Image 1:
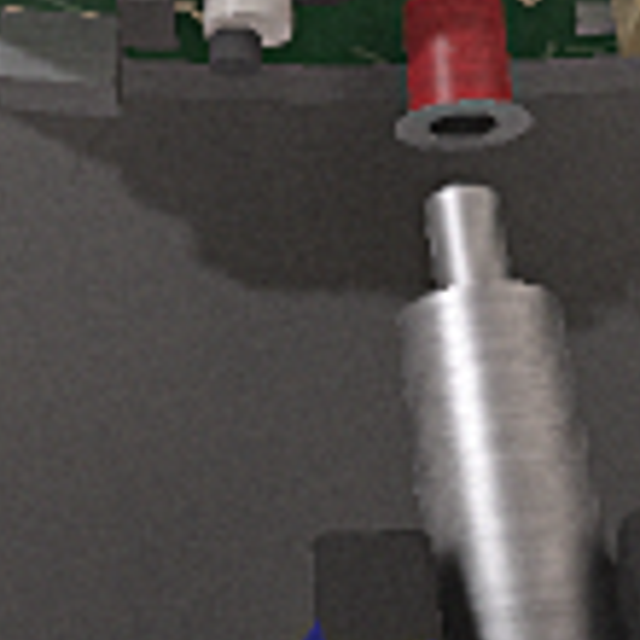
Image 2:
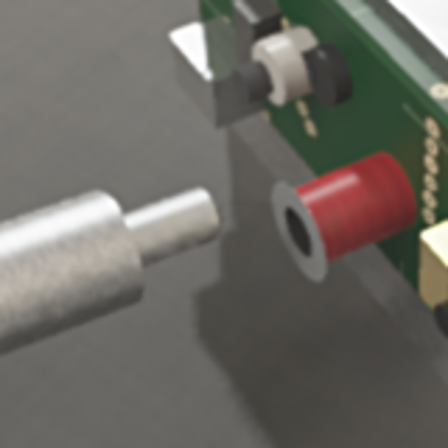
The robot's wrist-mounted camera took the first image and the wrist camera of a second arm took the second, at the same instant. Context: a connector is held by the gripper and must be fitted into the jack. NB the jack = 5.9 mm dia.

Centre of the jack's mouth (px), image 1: (463, 125)
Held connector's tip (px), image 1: (460, 193)
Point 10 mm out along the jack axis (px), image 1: (473, 229)
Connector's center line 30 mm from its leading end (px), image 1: (513, 537)
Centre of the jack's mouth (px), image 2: (299, 231)
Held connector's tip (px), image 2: (212, 212)
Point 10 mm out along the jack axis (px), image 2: (215, 268)
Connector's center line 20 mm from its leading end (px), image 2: (30, 278)
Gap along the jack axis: 9 mm
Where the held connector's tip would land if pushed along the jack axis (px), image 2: (289, 179)
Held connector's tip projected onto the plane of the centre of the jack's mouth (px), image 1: (451, 96)
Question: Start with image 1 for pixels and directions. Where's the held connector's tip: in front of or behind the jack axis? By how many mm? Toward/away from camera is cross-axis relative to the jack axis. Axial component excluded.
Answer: In front, 7 mm
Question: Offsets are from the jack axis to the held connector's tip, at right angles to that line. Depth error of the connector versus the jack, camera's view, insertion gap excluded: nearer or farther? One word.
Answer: nearer
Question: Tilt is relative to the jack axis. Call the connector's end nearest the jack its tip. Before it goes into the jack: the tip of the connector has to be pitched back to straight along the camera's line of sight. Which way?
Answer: Toward the lens
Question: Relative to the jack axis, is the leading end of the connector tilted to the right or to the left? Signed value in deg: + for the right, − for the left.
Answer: -2.8
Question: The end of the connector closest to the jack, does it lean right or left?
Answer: It leans left.
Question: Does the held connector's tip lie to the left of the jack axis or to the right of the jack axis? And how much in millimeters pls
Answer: Left, 1 mm
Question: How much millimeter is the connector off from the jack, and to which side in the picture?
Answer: 1 mm to the left
